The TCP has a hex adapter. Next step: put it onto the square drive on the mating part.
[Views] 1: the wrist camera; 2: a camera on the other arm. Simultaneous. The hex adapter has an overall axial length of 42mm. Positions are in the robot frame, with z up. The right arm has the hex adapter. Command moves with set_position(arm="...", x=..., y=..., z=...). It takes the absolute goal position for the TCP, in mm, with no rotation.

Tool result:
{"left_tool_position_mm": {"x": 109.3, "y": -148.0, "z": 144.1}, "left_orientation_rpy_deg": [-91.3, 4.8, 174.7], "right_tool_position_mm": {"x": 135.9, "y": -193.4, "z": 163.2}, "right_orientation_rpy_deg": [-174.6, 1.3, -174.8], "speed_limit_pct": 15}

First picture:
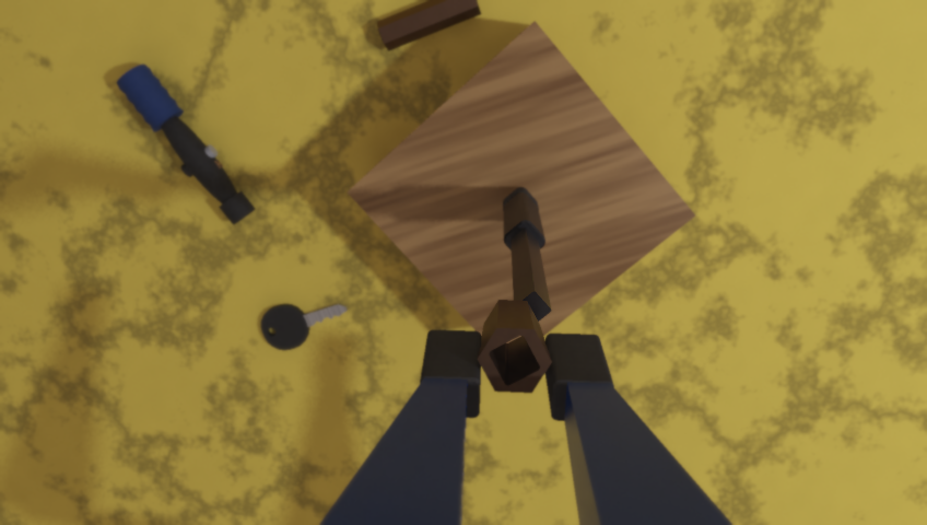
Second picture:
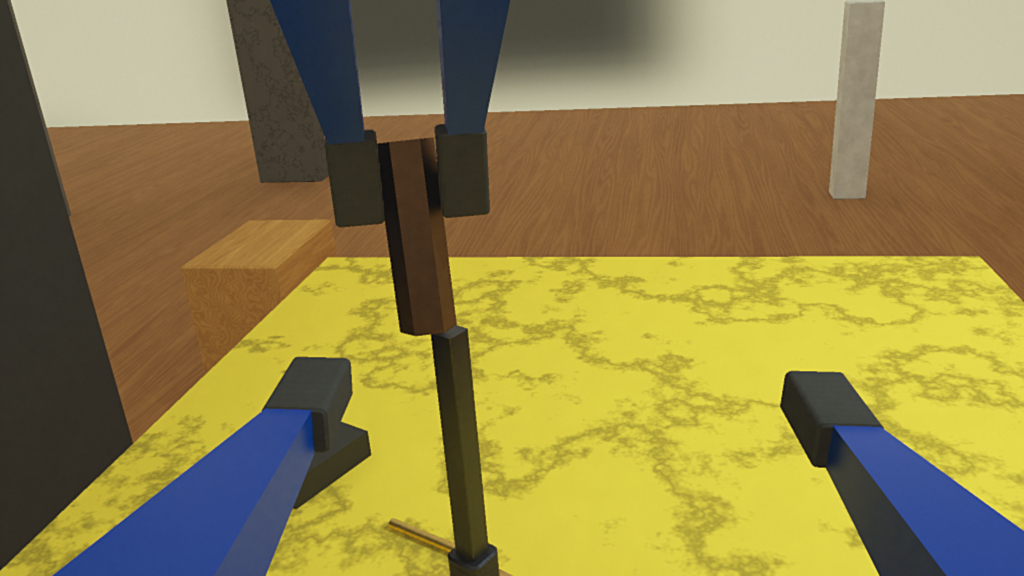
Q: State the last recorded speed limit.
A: 15%

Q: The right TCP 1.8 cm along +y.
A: set_position(arm="right", x=135.9, y=-175.4, z=163.2)
